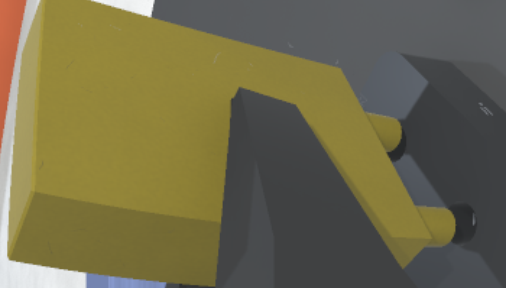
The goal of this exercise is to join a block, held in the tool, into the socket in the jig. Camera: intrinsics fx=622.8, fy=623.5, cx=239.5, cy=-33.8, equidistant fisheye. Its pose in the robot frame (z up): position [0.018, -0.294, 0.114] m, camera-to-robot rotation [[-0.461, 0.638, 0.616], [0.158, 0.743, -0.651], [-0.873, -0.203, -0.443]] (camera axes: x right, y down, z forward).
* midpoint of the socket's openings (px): (424, 181)
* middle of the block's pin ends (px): (416, 178)
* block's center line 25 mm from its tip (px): (318, 165)
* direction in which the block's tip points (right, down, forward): [0.88, 0.28, 0.39]
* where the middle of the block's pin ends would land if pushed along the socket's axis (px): (424, 178)
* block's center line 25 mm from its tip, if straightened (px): (319, 178)
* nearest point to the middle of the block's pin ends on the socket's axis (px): (416, 181)
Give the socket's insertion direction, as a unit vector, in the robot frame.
[0.00, 0.00, -1.00]
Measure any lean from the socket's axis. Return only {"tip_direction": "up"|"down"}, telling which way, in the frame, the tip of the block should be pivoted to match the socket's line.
{"tip_direction": "up"}
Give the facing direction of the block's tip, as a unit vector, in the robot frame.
[0.02, 0.09, -1.00]
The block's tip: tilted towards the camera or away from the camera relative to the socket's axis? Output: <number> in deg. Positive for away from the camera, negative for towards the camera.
-1
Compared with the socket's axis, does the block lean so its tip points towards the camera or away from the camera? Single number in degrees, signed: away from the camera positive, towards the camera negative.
-1
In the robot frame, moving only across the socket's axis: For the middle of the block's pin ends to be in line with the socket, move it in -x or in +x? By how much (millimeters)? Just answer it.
0 mm
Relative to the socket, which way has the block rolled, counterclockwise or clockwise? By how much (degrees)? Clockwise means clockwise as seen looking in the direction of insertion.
7 degrees clockwise
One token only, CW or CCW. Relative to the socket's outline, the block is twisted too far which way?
CW
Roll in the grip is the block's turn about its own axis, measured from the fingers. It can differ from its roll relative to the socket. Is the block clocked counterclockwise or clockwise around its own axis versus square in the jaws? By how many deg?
0 degrees
